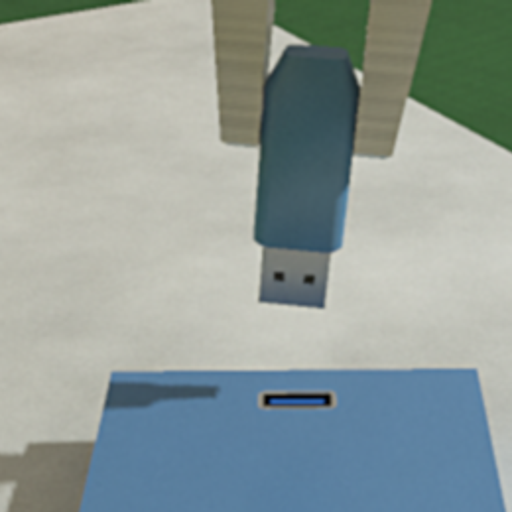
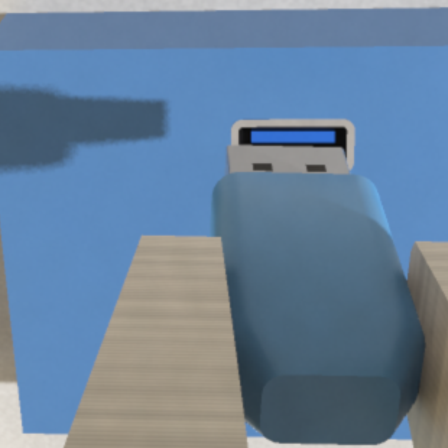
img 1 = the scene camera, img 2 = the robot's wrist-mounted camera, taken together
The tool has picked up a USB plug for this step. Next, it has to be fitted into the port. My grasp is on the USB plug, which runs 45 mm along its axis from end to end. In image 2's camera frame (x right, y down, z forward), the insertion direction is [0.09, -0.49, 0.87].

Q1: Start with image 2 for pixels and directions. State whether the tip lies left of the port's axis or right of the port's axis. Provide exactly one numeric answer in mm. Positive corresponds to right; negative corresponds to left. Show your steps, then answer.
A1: Tip at [283, 165], port at [292, 146]
Gap along the axis ≈ 17.7 mm
Pushed straight in, it lands at [285, 107]
Its miss has a component of 8.2 px left
Scale that way ≈ 8.73 px/mm
Offset = 8.2 / 8.73 = 0.9 mm
Answer: -0.9
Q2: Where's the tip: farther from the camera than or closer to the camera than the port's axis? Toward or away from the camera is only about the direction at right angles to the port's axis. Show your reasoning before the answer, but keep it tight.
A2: Image 2: tip at [283, 165], port at [292, 146]
Image 1: tip at [292, 301], port at [297, 400]
Let g be the gap along the axis, d the offset away from image 2's camera, and s the offset to the right in image 2
s ≈ -0.9 mm
In image 2 it looks 1.9 mm out along the axis: 0.36 g + 0.93 d + 0.01 s = 1.9
In image 1 it looks 17.7 mm out along the axis: 0.87 g - 0.49 d - 0.02 s = 17.7
Solving: g = 17.6 mm, d = -4.8 mm
Answer: closer
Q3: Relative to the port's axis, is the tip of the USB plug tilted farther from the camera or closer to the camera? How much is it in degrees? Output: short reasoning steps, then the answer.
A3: If it were straight, the USB plug would be seen about 22° from end-on
It's seen about 24° from end-on
Its tail end leans 24 - 22 = 2° farther from the camera, so its tip points closer to the camera
Answer: closer, 2°
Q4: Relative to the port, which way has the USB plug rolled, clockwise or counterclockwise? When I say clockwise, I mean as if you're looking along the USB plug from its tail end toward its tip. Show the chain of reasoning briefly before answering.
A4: Across its tip, its midline runs from [225, 164] to [341, 167]
Matched to the port, that would run from [225, 168] to [341, 163]
So it's rolled about 4° clockwise
Answer: clockwise
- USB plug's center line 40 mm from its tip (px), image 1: [313, 83]
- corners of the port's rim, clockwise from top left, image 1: [263, 393], [331, 393], [331, 406], [262, 407]
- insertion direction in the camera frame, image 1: [0.06, 0.85, 0.53]
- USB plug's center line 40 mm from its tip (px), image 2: [322, 371]
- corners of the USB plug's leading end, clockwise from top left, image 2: [226, 144], [343, 146], [339, 187], [224, 184]
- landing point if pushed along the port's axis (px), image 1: [292, 387]
